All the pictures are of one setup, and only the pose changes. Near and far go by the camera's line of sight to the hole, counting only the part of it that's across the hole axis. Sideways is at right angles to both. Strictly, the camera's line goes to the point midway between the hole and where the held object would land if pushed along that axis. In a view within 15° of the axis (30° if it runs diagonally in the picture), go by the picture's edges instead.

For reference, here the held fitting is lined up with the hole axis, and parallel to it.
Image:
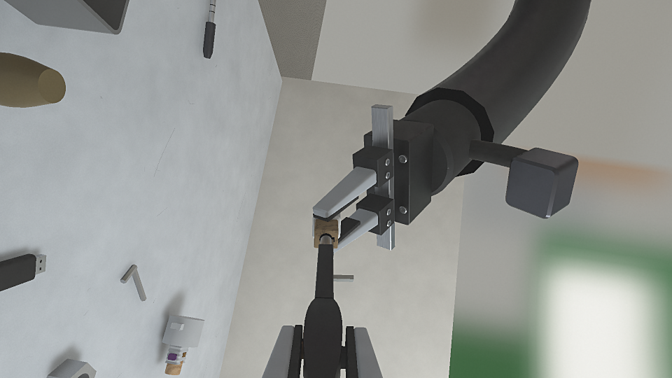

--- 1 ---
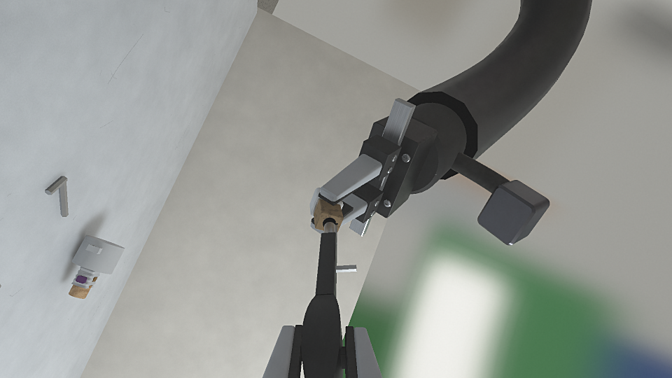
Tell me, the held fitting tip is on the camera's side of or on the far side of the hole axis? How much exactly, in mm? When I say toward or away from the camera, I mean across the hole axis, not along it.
0.1 mm to the camera's side

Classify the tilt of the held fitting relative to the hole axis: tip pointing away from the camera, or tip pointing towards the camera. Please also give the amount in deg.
3° away

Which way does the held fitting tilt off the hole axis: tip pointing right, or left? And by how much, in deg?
6° right

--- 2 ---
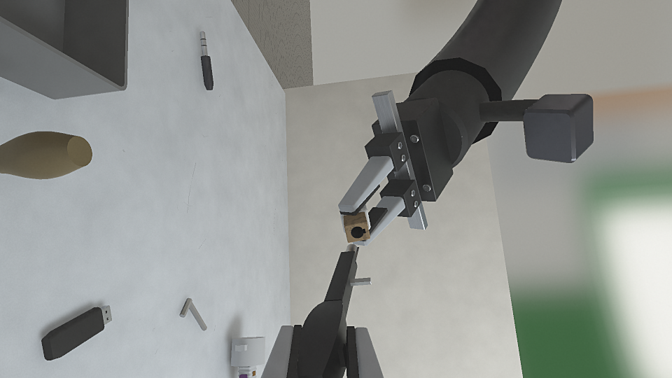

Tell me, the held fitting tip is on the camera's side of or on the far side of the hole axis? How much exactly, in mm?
4.3 mm to the far side

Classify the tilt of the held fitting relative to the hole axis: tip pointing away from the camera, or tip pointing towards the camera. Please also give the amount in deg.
5° away

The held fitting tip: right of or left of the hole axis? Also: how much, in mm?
3.5 mm left

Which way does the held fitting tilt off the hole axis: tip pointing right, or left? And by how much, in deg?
9° right

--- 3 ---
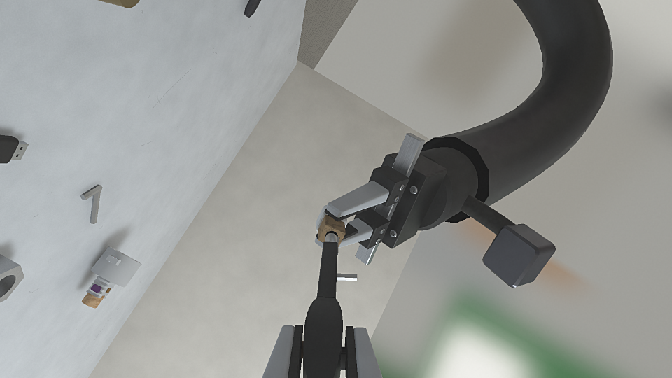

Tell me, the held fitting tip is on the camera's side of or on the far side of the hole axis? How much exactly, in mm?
3.7 mm to the camera's side

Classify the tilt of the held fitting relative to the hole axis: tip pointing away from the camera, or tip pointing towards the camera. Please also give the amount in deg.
1° towards

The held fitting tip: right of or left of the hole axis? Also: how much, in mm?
0.2 mm left

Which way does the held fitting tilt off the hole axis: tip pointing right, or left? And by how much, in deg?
2° right

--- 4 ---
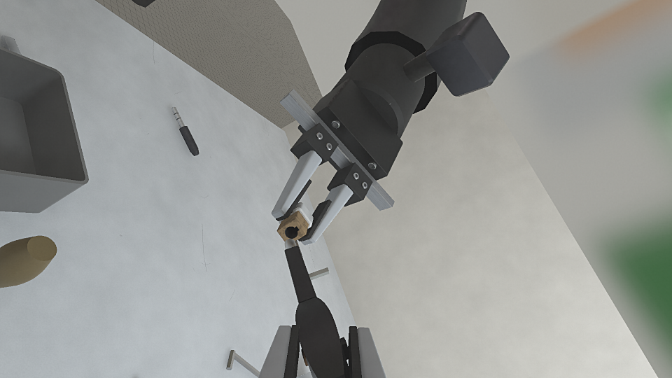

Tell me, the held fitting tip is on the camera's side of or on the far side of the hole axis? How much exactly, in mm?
2.1 mm to the far side

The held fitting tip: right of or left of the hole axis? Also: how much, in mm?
1.3 mm right

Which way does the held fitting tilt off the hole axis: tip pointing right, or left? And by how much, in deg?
16° left

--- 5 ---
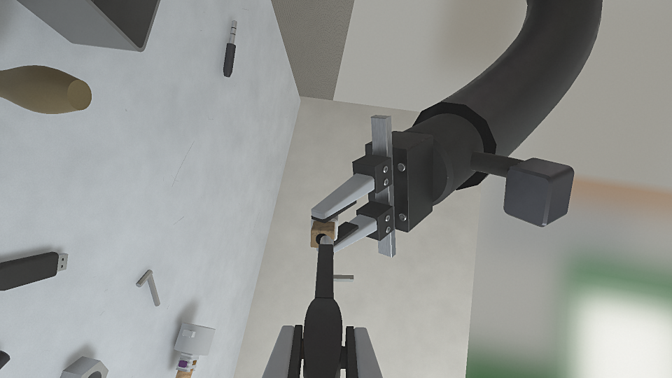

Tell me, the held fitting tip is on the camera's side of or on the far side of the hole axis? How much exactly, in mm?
3.6 mm to the camera's side

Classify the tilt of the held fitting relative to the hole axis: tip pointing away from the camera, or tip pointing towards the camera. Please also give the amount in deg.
3° towards

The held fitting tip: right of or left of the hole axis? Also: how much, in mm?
2.0 mm right

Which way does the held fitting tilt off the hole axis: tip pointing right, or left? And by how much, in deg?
4° left

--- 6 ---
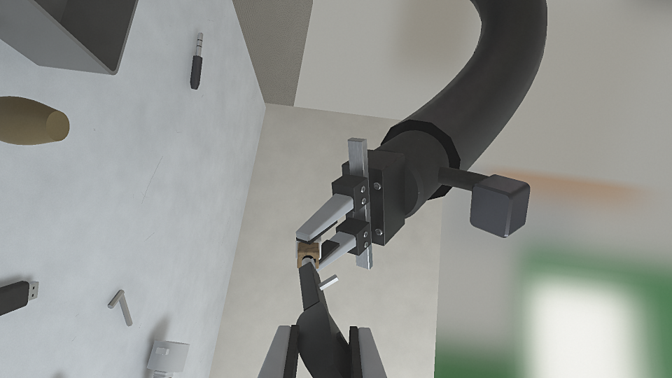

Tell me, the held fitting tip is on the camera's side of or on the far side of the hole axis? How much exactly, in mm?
6.8 mm to the camera's side

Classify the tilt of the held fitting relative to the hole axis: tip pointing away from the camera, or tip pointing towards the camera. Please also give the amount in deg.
6° away

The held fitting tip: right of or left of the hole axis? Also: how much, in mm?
0.5 mm left

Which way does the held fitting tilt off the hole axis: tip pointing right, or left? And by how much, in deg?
5° left

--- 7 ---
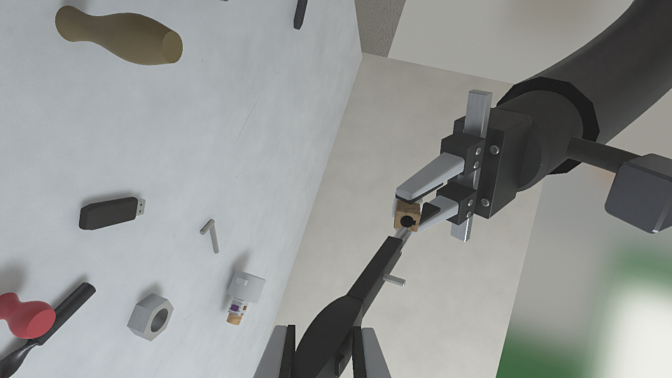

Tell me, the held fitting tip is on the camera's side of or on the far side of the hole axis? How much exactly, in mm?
0.8 mm to the camera's side

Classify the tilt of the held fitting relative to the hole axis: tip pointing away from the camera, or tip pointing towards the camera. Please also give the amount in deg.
4° towards

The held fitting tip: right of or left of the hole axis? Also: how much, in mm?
1.3 mm left

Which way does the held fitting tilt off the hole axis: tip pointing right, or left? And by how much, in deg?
17° right
